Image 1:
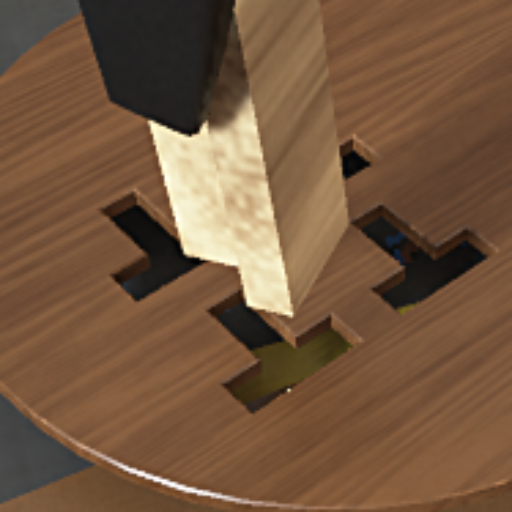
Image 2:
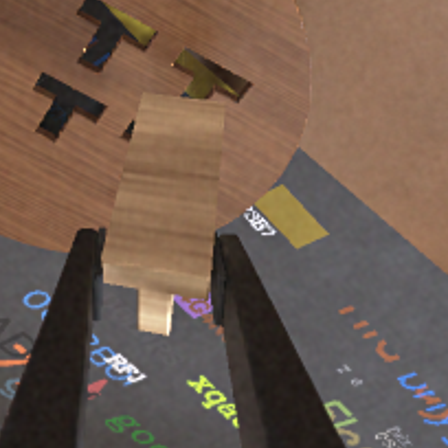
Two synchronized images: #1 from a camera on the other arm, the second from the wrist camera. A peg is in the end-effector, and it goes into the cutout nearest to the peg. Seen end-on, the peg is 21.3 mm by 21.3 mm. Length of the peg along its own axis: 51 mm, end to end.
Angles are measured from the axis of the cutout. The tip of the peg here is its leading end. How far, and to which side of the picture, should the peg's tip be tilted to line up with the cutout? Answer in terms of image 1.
3° to the left
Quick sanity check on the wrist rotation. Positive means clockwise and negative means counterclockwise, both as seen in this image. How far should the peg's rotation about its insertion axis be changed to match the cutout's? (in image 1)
28°
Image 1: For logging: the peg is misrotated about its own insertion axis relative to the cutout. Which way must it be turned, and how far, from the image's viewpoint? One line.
clockwise 28 degrees
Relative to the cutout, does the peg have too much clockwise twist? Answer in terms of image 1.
No.
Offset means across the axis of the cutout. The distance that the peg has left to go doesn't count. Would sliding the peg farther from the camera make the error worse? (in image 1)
Yes
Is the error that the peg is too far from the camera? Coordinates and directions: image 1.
Yes
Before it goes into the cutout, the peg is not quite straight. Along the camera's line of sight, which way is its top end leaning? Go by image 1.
Away from the camera
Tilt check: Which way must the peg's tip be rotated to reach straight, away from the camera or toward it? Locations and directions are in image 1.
The tip must be rotated 5° away from the camera.
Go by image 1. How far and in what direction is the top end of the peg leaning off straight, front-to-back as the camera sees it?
5° away from the camera
